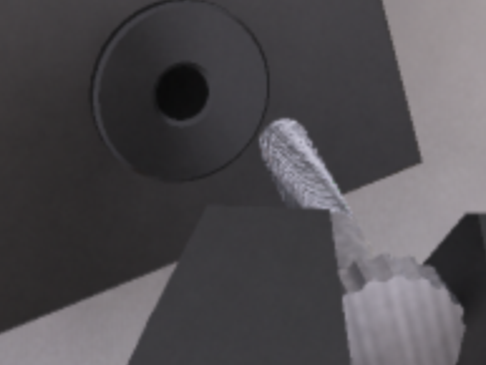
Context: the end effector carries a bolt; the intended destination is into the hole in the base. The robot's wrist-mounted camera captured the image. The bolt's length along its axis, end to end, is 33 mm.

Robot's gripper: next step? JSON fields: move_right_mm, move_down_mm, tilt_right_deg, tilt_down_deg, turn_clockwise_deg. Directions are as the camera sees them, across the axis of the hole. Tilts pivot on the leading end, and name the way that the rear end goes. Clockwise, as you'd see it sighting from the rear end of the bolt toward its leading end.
{"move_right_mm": -3.0, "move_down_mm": -0.3, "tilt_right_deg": 7, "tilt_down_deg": -9, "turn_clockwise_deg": 0}
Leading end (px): (282,141)
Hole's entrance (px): (183,94)
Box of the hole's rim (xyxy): [157, 66, 210, 121]
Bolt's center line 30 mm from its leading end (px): (379,325)
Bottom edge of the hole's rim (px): (182,121)
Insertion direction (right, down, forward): [-0.20, -0.35, 0.92]
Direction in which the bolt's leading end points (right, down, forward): [-0.07, -0.50, 0.86]
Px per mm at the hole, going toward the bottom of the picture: 10.8
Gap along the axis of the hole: 18.8 mm
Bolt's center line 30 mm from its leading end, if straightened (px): (447,251)
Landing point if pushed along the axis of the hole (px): (214,96)
